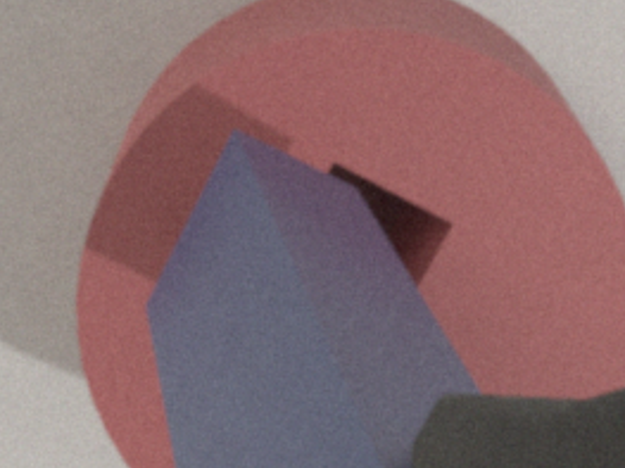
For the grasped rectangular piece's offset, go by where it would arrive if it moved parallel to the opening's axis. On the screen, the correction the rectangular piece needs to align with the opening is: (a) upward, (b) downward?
(b) downward
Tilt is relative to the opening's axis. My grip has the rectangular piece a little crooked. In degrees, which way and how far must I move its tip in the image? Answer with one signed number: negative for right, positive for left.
-7°
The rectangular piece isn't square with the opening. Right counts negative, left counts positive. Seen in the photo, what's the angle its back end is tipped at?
-7°
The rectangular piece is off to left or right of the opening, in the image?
Left
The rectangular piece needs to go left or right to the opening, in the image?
Right
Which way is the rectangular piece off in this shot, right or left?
It's off to the left.
